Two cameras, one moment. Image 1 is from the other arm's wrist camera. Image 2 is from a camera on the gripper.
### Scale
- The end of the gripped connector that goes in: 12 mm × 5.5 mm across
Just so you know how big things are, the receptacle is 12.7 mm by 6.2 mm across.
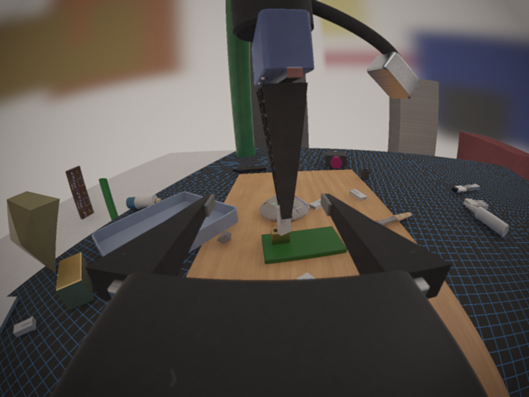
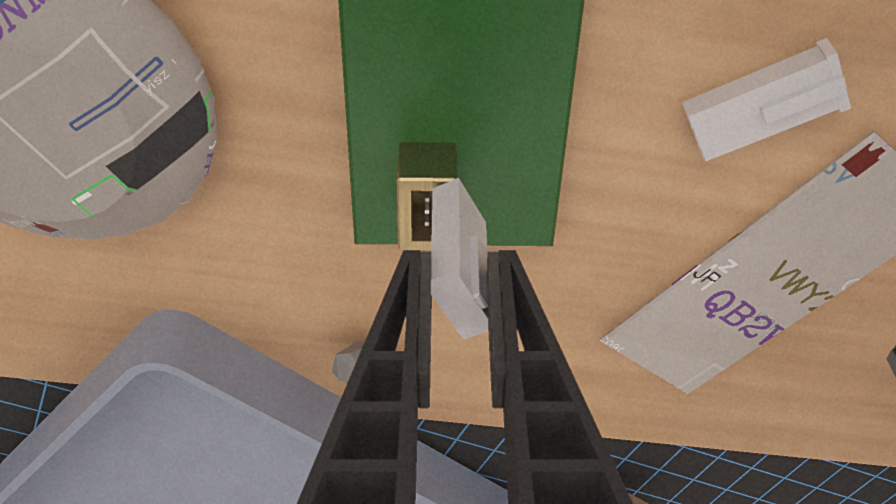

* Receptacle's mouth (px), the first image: [280, 230]
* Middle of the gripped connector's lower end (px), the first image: [284, 232]
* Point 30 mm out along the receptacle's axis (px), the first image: [278, 202]
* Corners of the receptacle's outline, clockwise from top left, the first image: [273, 229], [285, 227], [286, 230], [273, 232]
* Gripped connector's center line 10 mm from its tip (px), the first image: [284, 223]
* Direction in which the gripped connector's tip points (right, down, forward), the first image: [0.07, 0.92, 0.39]
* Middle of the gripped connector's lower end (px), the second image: [459, 204]
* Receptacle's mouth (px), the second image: [426, 216]
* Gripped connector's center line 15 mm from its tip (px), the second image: [460, 255]
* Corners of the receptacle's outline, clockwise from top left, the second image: [410, 190], [443, 191], [442, 241], [411, 241]
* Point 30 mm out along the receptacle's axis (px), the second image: [424, 326]
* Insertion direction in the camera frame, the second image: [0.00, -0.66, 0.75]
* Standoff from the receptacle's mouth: 0.4 mm
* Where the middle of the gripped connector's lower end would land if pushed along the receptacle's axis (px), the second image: [459, 203]
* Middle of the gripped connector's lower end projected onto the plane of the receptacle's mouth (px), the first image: [284, 233]

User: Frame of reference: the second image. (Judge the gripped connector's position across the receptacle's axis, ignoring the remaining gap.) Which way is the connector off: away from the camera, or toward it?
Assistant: toward

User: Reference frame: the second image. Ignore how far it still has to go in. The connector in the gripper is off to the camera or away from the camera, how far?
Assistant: To the camera, 3.3 mm.

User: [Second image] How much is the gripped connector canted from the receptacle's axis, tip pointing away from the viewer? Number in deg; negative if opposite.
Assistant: 0

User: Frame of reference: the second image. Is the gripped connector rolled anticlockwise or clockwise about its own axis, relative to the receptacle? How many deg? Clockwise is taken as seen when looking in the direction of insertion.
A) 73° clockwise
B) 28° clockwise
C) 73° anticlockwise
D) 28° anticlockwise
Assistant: D

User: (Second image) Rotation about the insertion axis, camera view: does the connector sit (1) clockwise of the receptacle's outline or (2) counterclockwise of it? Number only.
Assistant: 2

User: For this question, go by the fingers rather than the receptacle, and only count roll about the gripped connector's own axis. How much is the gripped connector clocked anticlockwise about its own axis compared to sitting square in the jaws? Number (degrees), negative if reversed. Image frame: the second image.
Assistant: +27

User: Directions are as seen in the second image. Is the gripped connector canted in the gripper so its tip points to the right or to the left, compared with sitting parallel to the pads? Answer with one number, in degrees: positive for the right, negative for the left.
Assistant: 0
